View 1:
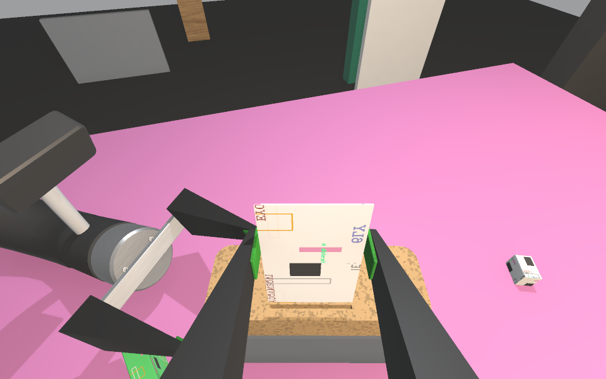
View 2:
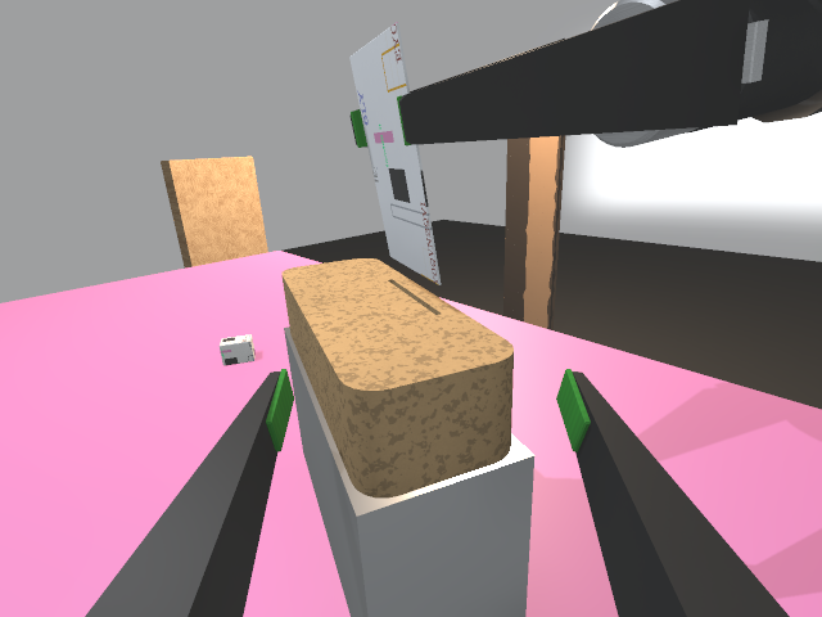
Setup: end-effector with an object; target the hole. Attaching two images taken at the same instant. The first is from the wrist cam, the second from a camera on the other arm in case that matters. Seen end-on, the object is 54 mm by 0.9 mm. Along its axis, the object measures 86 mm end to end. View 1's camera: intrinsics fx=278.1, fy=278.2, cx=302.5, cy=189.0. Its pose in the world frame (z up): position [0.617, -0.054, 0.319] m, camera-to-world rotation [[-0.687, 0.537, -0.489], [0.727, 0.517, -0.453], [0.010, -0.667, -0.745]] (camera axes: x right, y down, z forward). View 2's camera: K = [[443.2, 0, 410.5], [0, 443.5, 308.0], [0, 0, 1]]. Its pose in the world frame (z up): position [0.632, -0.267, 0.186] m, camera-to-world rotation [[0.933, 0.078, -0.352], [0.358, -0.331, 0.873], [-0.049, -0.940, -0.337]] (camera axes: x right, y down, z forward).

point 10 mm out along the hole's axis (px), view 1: (311, 301)
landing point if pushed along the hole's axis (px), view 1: (309, 307)
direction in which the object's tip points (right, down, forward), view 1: [0.00, 0.77, 0.64]
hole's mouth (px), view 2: (411, 294)
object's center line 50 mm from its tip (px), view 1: (312, 253)
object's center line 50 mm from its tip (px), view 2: (390, 148)
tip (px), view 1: (310, 301)
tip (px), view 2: (412, 269)
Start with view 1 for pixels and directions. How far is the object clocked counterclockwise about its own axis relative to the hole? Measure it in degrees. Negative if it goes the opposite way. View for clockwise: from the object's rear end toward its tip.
0
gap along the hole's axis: 11.6 mm
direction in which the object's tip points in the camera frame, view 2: [0.18, 0.90, 0.39]
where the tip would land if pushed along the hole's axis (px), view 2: (413, 295)
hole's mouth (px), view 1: (310, 306)
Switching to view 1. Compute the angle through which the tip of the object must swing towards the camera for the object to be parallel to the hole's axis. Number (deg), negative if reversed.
-8
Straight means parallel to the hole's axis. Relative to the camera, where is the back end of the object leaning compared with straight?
Away from the camera
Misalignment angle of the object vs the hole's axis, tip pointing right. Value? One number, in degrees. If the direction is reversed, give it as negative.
1
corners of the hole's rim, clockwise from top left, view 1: (270, 304), (351, 304), (352, 308), (269, 308)
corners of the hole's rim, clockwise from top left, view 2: (387, 280), (392, 279), (442, 313), (435, 314)
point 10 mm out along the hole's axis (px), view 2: (410, 272)
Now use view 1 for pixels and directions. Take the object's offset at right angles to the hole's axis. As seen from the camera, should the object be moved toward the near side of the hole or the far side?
far
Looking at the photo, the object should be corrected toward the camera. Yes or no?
No
